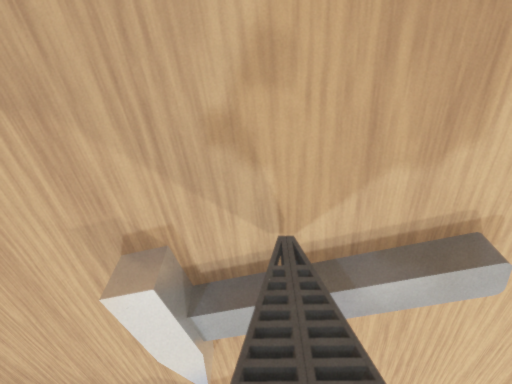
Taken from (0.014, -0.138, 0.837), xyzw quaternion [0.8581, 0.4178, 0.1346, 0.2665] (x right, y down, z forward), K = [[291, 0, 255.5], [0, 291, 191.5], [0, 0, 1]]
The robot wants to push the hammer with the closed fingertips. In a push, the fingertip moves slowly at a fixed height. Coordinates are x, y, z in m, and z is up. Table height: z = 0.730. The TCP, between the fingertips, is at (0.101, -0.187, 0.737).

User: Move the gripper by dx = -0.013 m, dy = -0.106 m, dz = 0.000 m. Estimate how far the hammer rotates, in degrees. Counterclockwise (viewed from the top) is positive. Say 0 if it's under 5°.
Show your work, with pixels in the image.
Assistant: The push goes from (285, 242) to (122, 311).
In the image, it goes mostly left.
The center of mass is at (186, 316). Projected to the push's height, it's at (188, 306).
The push's line passes above the center of mass.
Pushing left, above the center of mass, turns it counterclockwise.
Answer: 49
